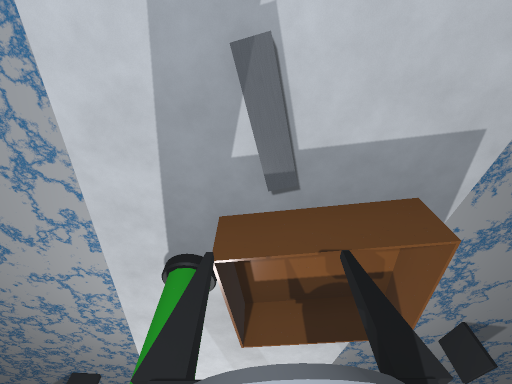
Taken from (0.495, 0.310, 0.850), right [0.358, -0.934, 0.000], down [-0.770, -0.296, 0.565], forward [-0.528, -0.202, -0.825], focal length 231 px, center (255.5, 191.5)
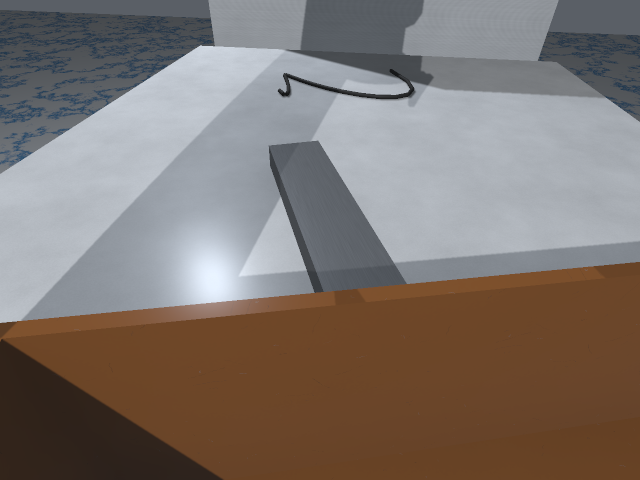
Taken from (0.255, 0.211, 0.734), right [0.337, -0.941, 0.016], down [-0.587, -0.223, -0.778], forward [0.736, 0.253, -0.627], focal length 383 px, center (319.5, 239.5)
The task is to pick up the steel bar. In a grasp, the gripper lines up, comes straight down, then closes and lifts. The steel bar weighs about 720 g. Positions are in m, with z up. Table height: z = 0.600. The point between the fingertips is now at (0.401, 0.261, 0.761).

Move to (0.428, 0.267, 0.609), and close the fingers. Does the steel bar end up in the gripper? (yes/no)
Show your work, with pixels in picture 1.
Open fingertips: (236, 123) and (306, 122)
Their height above the table: 0.009 m
Way in: clear.
The fingers overlap it by 0.007 m from their tips.
Width at the pads: 0.038 m
Once gripped, the pads press on it about 10° from head-on.
Weight: about 720 g
Center of mass: (269, 123), 0.001 m horizontally from the middle of where it's gripped
The pads can hold that.
Answer: yes

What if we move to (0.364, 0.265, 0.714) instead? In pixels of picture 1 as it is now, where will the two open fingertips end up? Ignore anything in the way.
(205, 236) and (293, 235)

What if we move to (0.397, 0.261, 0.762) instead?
(211, 261) and (336, 259)

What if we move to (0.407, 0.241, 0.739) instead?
(250, 230) and (361, 228)

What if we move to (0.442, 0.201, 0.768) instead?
(346, 245) and (491, 243)

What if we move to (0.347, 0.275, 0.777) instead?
(165, 323) and (280, 321)

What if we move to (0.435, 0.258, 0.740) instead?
(240, 191) and (366, 189)

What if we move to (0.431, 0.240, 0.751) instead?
(265, 217) and (396, 215)

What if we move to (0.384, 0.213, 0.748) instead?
(276, 272) and (380, 271)
